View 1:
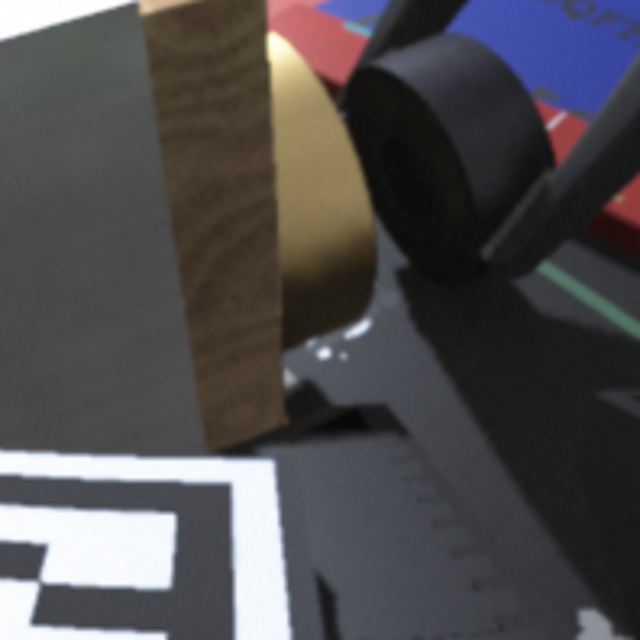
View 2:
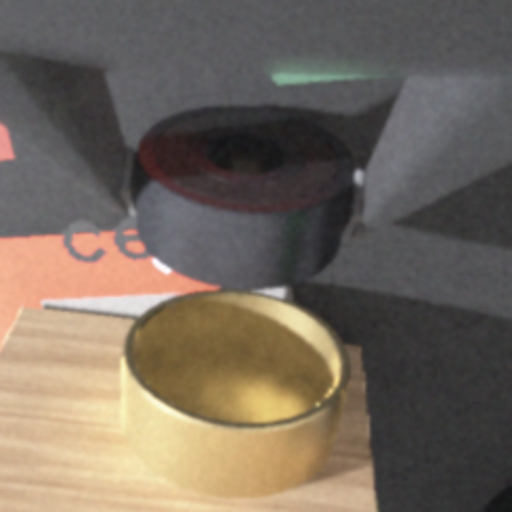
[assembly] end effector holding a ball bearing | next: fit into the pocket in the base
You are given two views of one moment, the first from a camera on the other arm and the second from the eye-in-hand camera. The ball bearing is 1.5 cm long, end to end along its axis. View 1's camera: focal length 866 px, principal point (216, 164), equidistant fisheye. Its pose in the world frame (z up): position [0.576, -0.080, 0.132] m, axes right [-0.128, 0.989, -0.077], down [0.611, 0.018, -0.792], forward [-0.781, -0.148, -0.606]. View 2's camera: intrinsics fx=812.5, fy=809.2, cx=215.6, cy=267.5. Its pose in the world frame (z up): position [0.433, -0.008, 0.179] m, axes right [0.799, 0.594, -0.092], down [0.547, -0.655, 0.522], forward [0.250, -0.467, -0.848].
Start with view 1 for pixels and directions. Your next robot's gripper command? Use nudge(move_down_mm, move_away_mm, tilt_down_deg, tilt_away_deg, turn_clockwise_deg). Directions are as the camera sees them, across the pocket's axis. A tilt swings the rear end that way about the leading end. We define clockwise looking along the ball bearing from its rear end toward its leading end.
nudge(-5.6, -8.7, 4, 3, 0)

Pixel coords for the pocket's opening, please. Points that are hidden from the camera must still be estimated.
(294, 179)

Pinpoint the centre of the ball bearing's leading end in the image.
(406, 178)

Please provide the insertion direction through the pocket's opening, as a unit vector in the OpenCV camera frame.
[-0.91, 0.31, -0.29]

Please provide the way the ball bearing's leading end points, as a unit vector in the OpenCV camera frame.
[-0.89, 0.38, -0.23]

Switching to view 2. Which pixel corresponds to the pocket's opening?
(237, 350)

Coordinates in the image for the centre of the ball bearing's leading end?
(238, 226)

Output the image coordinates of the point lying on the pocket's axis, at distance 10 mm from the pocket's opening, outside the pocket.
(242, 307)

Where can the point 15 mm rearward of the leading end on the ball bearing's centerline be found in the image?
(246, 155)

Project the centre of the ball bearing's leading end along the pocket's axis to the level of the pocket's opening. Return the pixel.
(228, 318)

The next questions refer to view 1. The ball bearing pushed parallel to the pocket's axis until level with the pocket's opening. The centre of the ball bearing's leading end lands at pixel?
(288, 223)

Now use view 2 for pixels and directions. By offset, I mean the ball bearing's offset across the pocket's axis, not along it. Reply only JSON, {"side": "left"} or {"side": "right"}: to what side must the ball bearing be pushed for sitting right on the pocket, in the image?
{"side": "right"}

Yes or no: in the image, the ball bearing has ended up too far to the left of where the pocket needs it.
Yes
